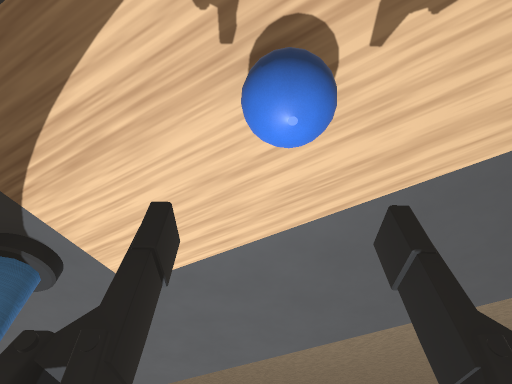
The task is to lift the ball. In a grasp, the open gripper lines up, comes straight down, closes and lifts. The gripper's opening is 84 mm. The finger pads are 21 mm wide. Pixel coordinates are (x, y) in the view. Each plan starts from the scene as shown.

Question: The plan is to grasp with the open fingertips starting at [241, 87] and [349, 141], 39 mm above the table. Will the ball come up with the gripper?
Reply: Yes.

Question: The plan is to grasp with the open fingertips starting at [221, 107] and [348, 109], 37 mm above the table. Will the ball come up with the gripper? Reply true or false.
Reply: true

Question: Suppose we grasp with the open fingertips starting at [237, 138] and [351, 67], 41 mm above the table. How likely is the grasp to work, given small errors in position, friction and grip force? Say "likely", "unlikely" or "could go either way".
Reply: could go either way

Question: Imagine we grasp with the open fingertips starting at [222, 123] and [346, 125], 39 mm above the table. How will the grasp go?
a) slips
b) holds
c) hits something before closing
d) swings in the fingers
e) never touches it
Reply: b

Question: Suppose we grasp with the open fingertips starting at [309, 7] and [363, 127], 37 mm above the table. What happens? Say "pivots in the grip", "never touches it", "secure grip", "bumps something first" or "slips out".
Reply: slips out

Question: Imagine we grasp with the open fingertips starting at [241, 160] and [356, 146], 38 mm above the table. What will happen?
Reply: A finger catches its edge, and pushes it aside.

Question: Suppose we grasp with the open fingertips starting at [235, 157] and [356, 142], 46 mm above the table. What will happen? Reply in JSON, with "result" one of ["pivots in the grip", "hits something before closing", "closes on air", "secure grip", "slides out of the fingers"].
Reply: {"result": "slides out of the fingers"}

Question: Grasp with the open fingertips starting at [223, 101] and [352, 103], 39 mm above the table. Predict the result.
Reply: It's held firmly, and lifts cleanly.
